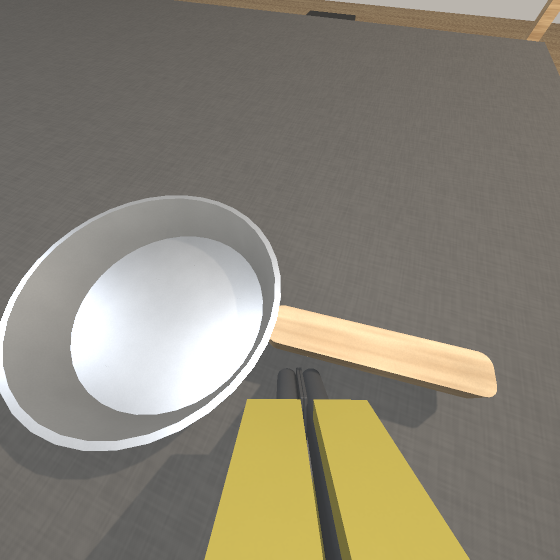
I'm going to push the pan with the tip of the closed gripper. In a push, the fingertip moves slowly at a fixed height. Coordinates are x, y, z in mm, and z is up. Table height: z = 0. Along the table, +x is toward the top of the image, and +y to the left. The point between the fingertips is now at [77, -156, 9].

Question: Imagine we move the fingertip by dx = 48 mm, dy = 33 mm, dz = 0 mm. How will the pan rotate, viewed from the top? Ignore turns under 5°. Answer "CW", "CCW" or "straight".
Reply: CCW

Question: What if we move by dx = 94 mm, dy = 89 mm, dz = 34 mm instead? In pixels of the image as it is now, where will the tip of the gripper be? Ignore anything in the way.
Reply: [159, 223]

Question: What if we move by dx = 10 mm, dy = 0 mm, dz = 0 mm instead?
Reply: [297, 367]
